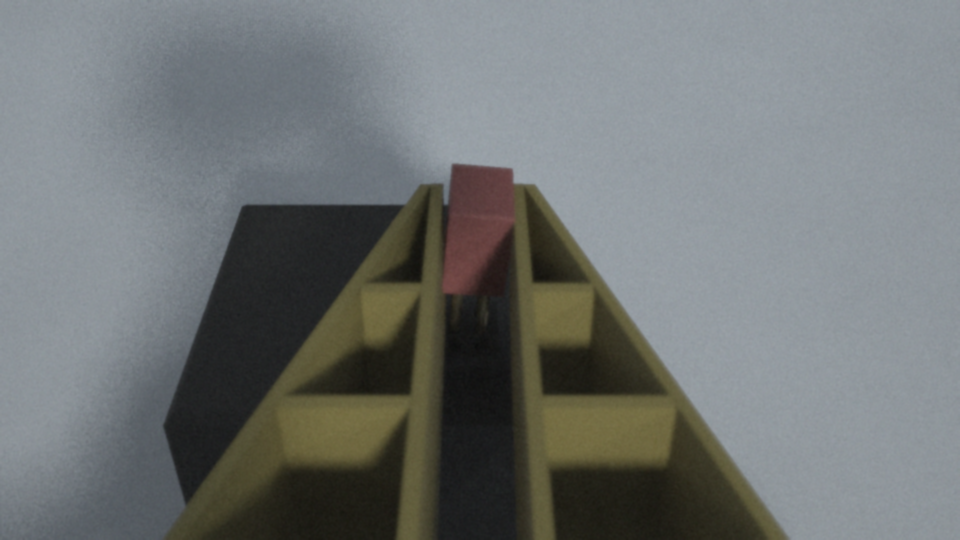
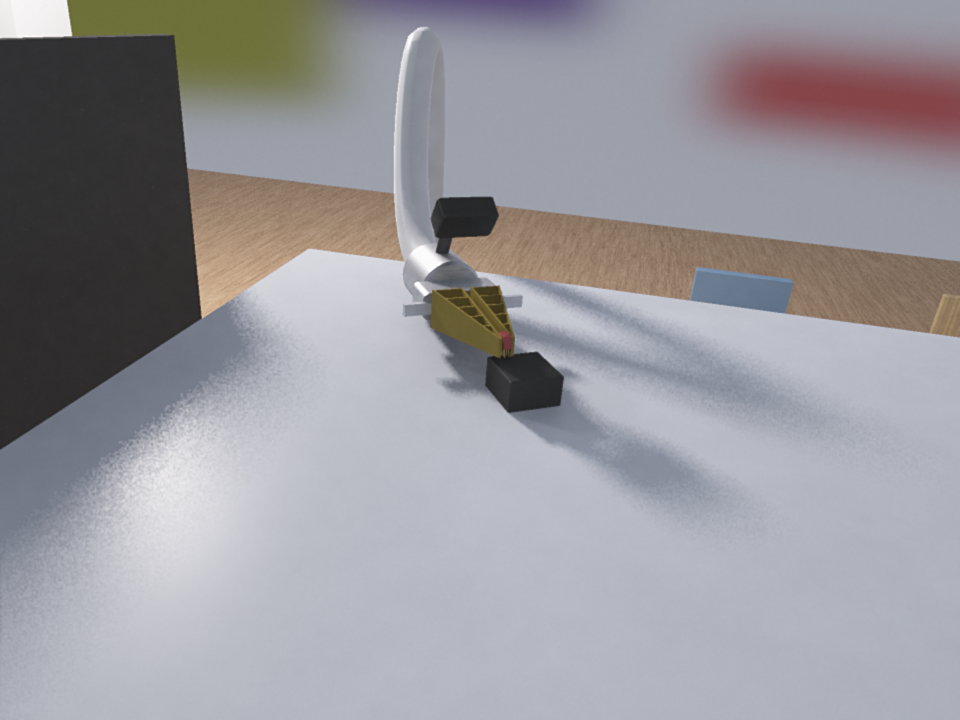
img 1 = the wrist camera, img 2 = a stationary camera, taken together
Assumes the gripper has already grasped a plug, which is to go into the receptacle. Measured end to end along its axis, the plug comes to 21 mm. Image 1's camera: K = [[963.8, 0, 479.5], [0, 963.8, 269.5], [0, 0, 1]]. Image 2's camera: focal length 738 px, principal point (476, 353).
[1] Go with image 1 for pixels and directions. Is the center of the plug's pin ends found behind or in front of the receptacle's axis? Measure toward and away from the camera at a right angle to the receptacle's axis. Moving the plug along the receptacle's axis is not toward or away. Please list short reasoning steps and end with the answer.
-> Image 1: bottom at (467, 312), receptacle at (467, 328)
Image 2: bottom at (505, 355), receptacle at (504, 357)
Let g be the gap along the axis, d the offset away from image 1's camera, and s the offset to the right in image 1
s ≈ 0.0 mm
In image 1 it looks 2.2 mm out along the axis: 0.76 g + 0.65 d = 2.2
In image 2 it looks 1.8 mm out along the axis: 0.91 g - 0.38 d - 0.19 s = 1.8
Solving: g = 2.3 mm, d = 0.7 mm
Final answer: behind
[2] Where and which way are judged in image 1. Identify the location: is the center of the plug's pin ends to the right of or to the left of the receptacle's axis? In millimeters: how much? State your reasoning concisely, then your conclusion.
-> Bottom at (467, 312), receptacle at (467, 328)
Gap along the axis ≈ 2.3 mm
Pushed straight in, it lands at (467, 325)
Its miss has a component of 0.3 px to the right
Scale that way ≈ 7.17 px/mm
Offset = 0.3 / 7.17 = 0.0 mm
Final answer: 0.0 mm
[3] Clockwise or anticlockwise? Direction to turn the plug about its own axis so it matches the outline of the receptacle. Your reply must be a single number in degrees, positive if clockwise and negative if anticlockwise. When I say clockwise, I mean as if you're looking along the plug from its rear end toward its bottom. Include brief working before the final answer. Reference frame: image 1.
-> Across its bottom, its midline runs from (451, 311) to (483, 313)
Matched to the receptacle, that would run from (451, 311) to (483, 313)
So it's rolled about 0°
Final answer: 0
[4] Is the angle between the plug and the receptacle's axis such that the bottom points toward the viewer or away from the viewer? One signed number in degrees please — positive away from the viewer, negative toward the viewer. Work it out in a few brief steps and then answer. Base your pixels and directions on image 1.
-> Bottom at (467, 312)
20 mm back along its center line: (482, 193)
If it were straight, that would be at (466, 189)
The difference has a component of 3.4 px toward the viewer
At about 4.28 px/mm, that's 3.4 / 4.28 = 0.8 mm
Its rear end leans asin(0.8 / 20) = 2° that way, so its bottom points away from the viewer
Final answer: 2
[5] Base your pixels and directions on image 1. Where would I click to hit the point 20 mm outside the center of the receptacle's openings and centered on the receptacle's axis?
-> (466, 208)
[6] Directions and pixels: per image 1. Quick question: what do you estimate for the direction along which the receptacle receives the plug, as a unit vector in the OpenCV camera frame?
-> [0.00, 0.80, 0.60]
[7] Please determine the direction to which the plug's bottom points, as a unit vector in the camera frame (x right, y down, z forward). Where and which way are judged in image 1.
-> [-0.10, 0.77, 0.63]
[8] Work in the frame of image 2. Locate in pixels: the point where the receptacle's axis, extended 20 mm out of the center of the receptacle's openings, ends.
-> (506, 336)
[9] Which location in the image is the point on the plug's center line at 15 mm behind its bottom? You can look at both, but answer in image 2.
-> (504, 339)
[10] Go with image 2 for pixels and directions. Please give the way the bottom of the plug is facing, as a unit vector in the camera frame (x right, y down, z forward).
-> [0.04, 0.91, 0.42]
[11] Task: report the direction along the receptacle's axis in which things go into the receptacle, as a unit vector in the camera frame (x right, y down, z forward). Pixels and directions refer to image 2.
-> [-0.07, 0.90, 0.42]
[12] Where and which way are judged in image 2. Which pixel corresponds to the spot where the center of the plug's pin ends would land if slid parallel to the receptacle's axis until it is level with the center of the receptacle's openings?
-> (505, 357)
